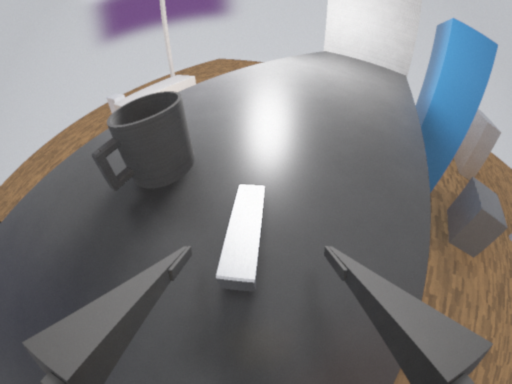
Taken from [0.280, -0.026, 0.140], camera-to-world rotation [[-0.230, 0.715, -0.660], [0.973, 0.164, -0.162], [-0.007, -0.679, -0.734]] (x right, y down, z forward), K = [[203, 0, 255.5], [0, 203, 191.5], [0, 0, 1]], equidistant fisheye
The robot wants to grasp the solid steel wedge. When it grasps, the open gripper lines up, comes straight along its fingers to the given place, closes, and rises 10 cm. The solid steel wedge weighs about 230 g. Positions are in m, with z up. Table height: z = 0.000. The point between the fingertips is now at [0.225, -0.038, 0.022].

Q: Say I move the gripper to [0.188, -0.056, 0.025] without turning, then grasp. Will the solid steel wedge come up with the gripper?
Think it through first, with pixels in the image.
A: Open fingertips: [189, 201] and [303, 201]
Their height above the table: 0.025 m
Way in: clear.
Between the pads: nothing. They close 0.012 m to the side of it.
Answer: No.
